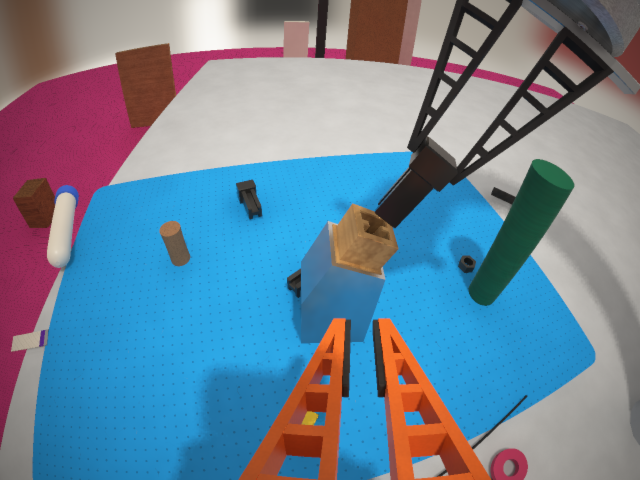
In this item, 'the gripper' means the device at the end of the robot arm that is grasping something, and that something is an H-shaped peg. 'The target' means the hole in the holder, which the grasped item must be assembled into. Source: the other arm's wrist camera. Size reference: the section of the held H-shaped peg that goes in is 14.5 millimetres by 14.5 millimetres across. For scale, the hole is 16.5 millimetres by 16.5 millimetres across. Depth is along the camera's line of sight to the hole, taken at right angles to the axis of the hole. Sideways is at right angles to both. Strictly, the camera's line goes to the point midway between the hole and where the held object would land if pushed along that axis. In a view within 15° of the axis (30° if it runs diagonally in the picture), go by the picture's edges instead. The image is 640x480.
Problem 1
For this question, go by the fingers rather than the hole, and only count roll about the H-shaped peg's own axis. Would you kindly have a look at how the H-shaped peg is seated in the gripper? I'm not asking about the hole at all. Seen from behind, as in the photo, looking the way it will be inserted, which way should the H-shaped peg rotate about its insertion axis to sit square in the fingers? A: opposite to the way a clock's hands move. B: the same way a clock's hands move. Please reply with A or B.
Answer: B
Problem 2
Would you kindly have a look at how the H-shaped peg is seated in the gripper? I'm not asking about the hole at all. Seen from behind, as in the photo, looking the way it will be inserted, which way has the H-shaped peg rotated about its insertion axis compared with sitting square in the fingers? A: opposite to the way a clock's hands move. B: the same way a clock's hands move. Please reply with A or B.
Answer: A
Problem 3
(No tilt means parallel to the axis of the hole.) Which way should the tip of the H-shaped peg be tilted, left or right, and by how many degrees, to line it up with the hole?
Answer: Right, 4 degrees
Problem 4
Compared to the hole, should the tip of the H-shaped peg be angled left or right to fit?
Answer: Right.
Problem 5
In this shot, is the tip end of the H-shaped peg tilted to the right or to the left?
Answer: It's tilted to the left.
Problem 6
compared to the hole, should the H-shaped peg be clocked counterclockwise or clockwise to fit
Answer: counterclockwise
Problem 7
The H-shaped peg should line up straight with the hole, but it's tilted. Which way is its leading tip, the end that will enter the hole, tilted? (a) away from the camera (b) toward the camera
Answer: b
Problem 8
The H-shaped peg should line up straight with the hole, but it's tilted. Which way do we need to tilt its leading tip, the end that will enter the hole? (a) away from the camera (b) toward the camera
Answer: a
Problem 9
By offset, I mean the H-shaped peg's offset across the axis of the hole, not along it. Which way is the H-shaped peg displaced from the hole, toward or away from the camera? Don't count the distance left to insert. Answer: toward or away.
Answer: away
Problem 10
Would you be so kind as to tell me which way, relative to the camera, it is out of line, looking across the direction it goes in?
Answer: Away from the camera
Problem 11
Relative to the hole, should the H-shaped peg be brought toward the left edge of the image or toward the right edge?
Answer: It should be brought toward the left edge.
